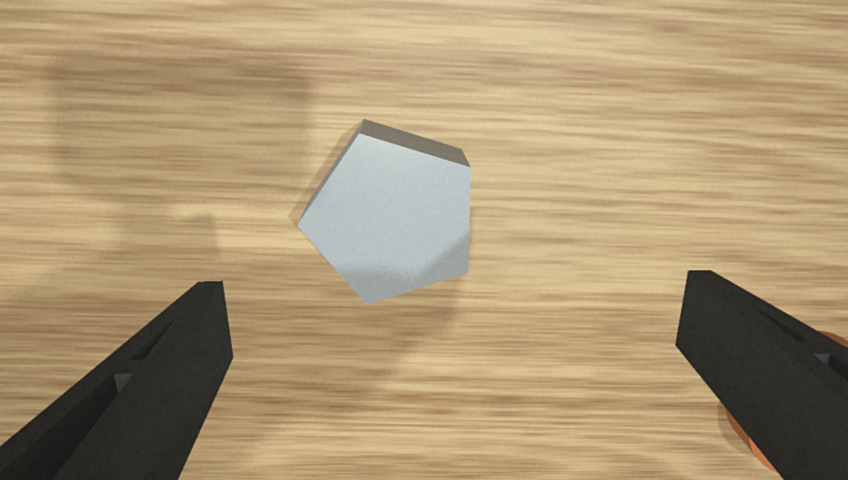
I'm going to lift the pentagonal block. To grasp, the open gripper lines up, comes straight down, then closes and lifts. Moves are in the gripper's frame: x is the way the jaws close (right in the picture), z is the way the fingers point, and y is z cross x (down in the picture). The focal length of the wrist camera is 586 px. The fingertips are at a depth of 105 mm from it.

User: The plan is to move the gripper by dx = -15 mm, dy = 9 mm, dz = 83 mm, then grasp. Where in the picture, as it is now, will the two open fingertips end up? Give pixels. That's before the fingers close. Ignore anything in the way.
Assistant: (254, 218) and (512, 213)

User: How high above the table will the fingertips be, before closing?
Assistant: 35 mm

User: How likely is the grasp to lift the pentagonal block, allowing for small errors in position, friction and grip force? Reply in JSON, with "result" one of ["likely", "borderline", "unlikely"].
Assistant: {"result": "unlikely"}

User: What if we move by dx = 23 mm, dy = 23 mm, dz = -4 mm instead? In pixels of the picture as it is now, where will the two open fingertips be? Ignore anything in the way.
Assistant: (365, 437) and (790, 423)

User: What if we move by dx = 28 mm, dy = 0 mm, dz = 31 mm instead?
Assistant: (387, 250) and (737, 243)
